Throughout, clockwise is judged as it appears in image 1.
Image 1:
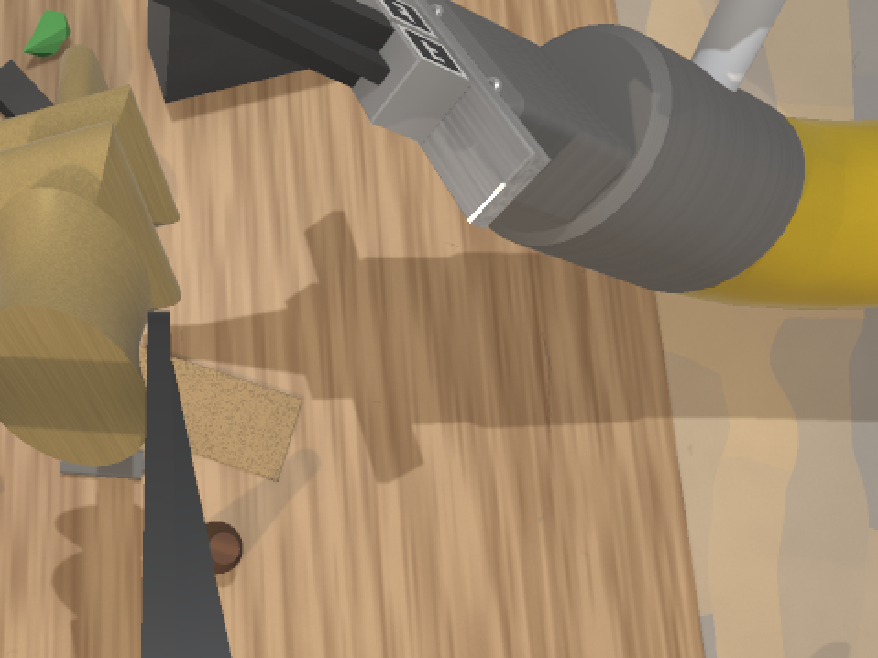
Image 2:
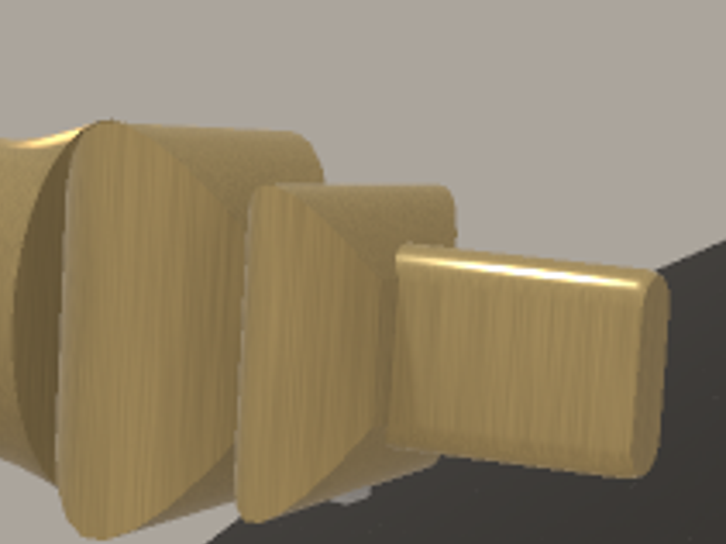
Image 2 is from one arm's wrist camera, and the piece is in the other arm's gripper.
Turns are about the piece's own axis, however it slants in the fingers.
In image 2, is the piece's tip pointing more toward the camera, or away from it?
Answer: Toward

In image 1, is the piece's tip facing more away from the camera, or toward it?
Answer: Away

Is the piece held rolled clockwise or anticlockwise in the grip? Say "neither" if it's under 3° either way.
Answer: Anticlockwise
